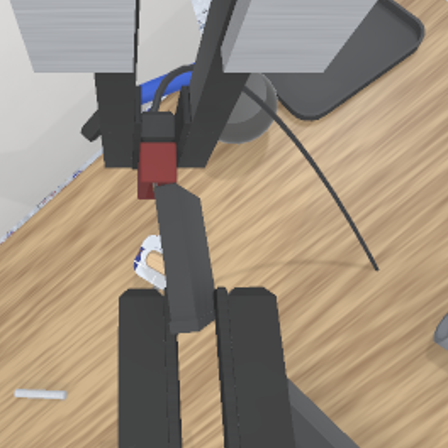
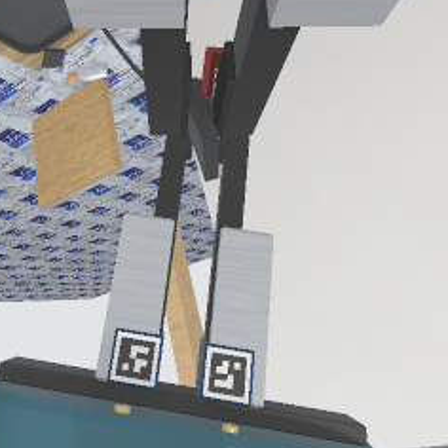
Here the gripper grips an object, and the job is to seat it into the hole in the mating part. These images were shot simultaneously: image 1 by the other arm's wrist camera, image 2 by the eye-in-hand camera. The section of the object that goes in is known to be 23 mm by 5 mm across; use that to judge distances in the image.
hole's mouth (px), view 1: (155, 191)
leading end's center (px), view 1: (179, 192)
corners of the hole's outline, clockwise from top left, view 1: (149, 183), (166, 183), (160, 197), (145, 197)
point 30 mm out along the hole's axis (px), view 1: (157, 282)
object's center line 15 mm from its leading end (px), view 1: (188, 257)
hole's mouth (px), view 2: (216, 74)
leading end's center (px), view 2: (202, 152)
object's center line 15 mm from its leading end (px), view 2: (201, 132)
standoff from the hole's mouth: 9 mm
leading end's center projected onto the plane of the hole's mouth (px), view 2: (200, 162)
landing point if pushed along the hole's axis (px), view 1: (177, 156)
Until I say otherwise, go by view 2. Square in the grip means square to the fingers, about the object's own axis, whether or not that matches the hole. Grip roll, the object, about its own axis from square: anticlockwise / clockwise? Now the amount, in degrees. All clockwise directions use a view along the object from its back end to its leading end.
14 degrees anticlockwise
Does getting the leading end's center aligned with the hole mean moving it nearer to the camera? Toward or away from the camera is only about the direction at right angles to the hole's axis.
no
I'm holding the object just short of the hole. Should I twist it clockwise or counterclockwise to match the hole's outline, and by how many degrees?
Clockwise, 23 degrees.
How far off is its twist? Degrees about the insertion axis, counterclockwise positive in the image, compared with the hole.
+23
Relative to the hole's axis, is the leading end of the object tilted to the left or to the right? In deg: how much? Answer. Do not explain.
6 degrees right
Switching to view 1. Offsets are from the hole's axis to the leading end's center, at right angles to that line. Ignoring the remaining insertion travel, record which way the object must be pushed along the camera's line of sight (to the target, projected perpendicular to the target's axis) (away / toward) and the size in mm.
Away, 41 mm
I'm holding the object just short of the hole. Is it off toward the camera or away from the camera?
It's off toward the camera.
